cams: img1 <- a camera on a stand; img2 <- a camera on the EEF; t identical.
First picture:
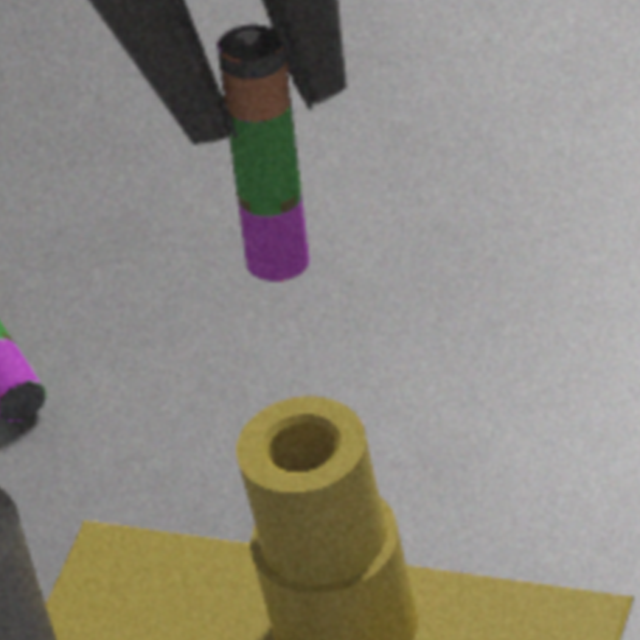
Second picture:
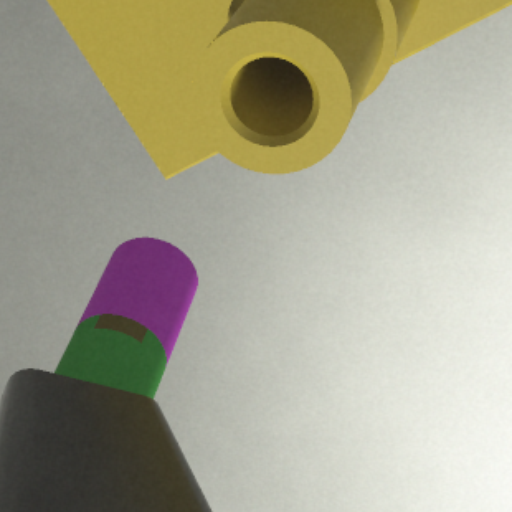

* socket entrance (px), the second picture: [269, 100]
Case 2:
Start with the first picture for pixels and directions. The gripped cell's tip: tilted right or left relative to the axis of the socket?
left
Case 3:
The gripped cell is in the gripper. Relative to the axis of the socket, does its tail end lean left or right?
right
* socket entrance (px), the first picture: [300, 443]
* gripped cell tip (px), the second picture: [154, 272]
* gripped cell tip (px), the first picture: [278, 264]
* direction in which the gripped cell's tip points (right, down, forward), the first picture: [-0.03, 0.71, 0.71]
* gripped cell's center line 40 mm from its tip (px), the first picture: [252, 62]
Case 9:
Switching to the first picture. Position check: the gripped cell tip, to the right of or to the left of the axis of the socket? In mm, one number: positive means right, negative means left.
3
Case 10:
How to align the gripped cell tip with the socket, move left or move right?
left
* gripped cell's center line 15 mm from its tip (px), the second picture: [116, 358]
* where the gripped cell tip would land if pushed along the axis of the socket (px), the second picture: [252, 116]
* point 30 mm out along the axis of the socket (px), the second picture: [208, 197]
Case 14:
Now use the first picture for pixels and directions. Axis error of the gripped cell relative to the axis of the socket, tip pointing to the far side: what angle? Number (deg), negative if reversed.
-5.7
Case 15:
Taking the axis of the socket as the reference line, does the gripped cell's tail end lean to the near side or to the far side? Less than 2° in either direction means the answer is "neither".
far side
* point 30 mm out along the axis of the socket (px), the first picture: [271, 324]
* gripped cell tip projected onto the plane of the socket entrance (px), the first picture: [321, 441]
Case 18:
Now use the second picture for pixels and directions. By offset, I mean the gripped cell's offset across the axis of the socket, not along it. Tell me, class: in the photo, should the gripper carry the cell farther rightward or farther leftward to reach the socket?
It should carry it farther rightward.
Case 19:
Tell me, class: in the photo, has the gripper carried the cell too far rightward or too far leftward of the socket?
It has carried it too far leftward.
